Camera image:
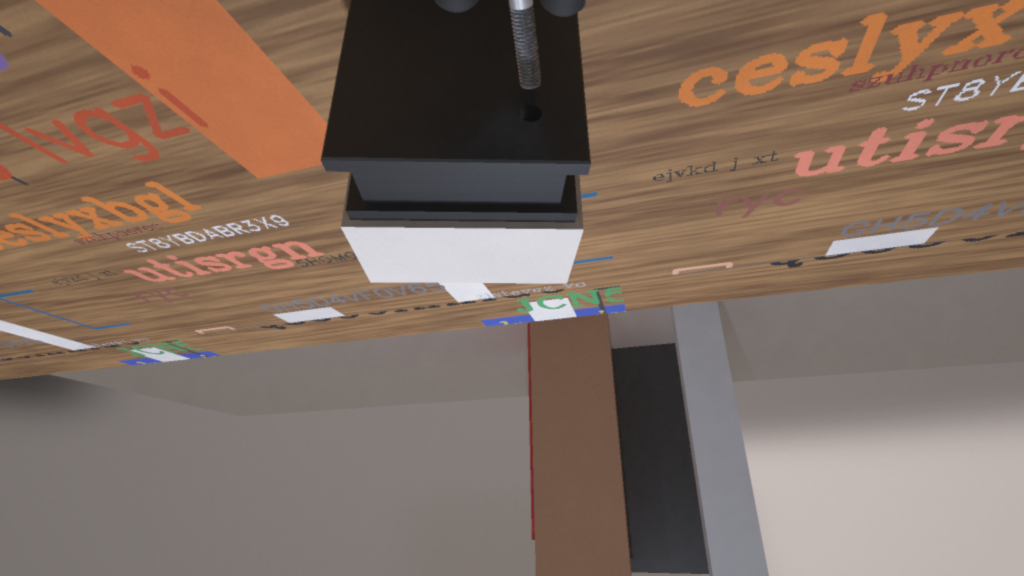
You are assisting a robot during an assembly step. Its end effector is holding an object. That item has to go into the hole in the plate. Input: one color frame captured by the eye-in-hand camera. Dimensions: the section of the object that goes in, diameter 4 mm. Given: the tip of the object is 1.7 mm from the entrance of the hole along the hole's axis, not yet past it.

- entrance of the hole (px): (530, 113)
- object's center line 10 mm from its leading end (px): (524, 27)
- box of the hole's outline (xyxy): [519, 104, 542, 121]
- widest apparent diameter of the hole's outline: 23 px
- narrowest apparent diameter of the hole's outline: 18 px
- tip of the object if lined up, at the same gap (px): (531, 106)
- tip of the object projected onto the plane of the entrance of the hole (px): (530, 91)
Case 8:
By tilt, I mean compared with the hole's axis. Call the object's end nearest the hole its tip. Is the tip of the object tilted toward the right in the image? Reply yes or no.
yes
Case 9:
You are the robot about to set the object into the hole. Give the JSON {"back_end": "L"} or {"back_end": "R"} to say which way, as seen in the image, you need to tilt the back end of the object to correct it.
{"back_end": "R"}
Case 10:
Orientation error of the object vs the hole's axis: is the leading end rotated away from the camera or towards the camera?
towards
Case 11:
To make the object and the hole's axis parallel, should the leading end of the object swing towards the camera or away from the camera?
away
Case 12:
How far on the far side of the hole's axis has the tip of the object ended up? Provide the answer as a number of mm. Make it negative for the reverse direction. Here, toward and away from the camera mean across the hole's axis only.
5
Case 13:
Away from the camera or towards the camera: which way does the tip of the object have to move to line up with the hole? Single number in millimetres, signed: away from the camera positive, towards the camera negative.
-5
